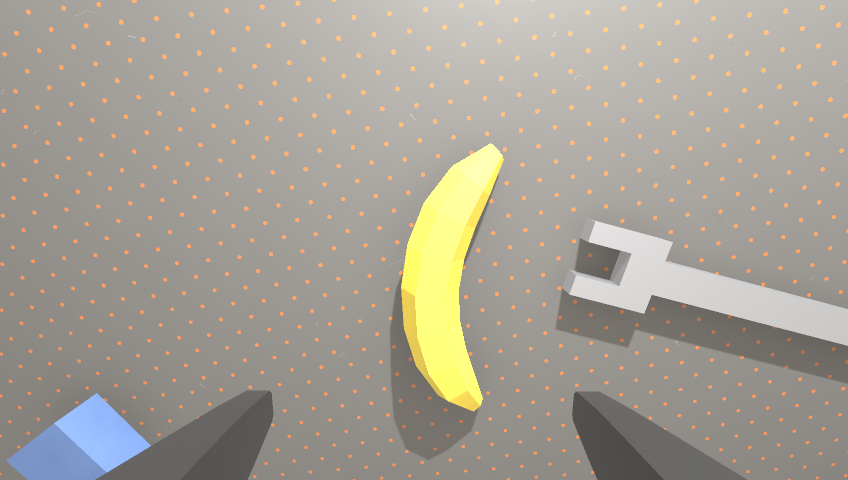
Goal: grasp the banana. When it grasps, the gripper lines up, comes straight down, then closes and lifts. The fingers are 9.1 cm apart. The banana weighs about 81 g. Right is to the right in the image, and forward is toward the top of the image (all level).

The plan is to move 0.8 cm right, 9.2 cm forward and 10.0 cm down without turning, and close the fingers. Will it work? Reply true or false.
false

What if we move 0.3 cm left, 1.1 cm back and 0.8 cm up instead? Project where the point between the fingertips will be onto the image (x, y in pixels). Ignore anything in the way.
(411, 454)

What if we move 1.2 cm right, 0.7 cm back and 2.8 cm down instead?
(455, 373)

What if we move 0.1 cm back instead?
(422, 405)

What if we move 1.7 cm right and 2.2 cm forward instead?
(480, 336)

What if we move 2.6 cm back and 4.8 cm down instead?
(423, 390)
